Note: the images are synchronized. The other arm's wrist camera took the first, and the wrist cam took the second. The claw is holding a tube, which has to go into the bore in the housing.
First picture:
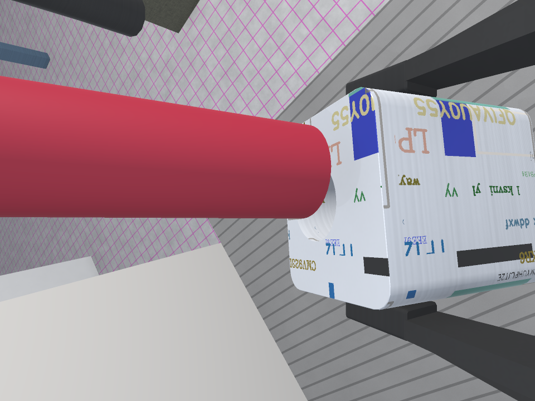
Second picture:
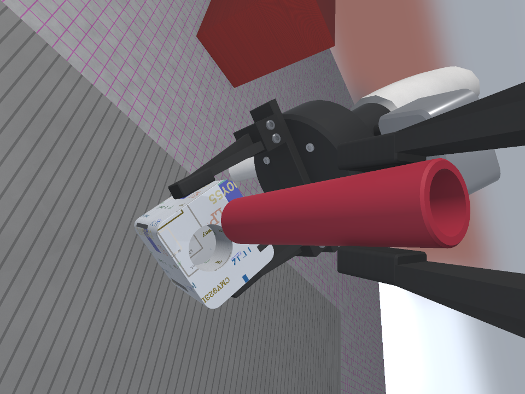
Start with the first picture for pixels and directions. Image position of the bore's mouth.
(313, 201)

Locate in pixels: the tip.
(301, 172)

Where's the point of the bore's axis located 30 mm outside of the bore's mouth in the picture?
(203, 203)

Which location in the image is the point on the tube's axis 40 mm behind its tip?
(100, 155)

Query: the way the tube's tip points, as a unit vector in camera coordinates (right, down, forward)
[0.88, 0.03, 0.48]

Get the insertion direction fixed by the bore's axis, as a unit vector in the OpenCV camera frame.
[0.92, -0.02, 0.40]

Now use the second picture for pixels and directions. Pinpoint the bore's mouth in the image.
(211, 247)

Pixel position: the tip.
(241, 220)

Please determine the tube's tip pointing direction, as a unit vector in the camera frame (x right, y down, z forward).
[-0.56, 0.10, 0.82]

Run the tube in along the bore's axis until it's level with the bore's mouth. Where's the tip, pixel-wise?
(230, 219)

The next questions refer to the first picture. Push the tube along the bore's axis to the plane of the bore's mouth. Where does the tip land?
(344, 172)

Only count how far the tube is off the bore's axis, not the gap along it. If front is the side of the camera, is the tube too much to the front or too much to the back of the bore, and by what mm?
Too much to the front, 14.2 mm.

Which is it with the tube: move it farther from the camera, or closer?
Move it farther from the camera, 14.2 mm.

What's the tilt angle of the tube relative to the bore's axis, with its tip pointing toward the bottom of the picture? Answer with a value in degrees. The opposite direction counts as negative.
3

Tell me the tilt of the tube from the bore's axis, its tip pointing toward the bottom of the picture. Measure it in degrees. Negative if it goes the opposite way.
3

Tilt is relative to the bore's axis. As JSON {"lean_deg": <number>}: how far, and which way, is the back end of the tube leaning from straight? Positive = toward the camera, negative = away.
{"lean_deg": 5}

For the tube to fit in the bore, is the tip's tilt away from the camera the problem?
Yes
